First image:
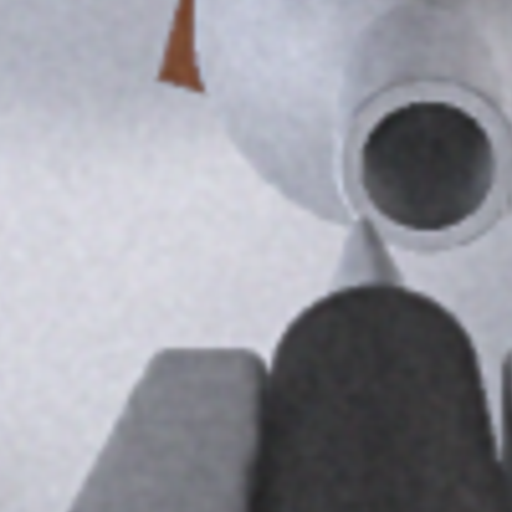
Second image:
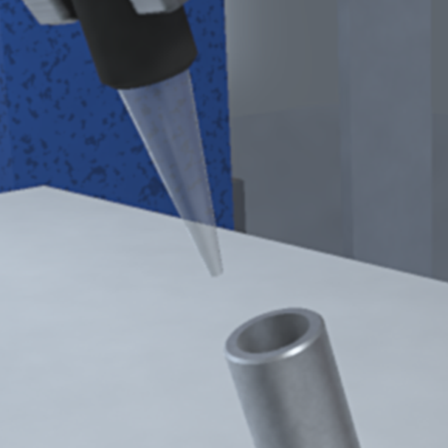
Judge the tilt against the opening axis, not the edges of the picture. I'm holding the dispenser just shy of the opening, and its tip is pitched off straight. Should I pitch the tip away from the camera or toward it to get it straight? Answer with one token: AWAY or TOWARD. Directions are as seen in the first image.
AWAY
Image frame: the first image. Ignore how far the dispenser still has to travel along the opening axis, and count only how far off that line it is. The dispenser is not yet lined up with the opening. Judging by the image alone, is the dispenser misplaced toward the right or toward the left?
Toward the left
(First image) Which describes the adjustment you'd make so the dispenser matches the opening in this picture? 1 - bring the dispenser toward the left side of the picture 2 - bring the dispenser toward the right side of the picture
2
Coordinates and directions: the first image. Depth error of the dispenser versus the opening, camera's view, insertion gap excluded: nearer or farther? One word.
farther
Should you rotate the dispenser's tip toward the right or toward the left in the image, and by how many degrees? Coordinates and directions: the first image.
Toward the right, 2°
